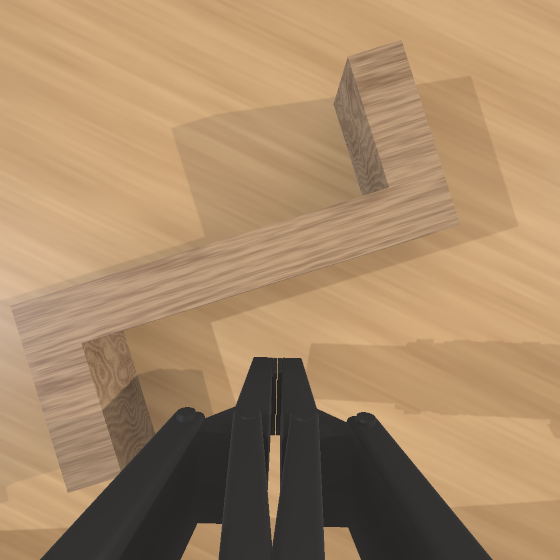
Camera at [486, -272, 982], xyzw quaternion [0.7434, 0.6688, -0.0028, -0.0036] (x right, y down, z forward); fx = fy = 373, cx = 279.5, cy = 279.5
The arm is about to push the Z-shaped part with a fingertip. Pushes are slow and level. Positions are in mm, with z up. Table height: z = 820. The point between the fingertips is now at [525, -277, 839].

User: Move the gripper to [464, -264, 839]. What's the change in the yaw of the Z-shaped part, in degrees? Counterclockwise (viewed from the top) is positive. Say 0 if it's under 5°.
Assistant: 10

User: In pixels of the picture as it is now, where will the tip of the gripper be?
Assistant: [292, 225]

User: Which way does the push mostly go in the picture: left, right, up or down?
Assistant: up

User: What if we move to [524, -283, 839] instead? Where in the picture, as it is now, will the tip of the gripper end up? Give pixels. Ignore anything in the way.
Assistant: [261, 387]

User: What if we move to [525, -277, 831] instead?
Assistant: [276, 381]

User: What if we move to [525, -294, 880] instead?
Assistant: [211, 435]
